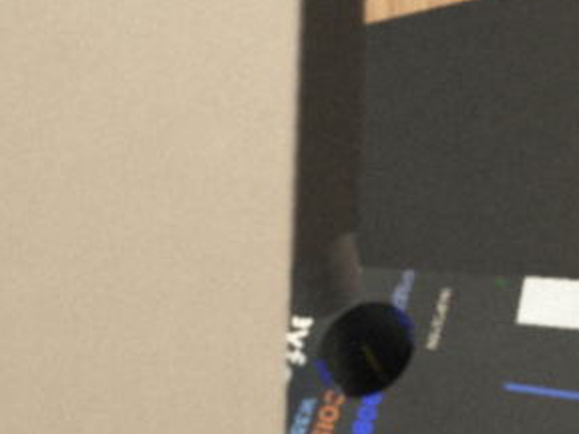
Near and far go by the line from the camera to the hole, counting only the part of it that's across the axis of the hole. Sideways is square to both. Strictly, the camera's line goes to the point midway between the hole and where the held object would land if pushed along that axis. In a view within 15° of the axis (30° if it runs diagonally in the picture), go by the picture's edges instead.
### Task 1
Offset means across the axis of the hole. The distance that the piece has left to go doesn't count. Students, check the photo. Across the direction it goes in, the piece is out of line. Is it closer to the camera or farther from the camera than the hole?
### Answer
Farther
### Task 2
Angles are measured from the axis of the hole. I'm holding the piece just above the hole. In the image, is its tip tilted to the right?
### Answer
No
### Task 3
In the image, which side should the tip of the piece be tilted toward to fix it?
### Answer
Right
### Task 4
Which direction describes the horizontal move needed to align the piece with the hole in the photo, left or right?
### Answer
Right
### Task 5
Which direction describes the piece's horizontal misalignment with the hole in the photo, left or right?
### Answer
Left
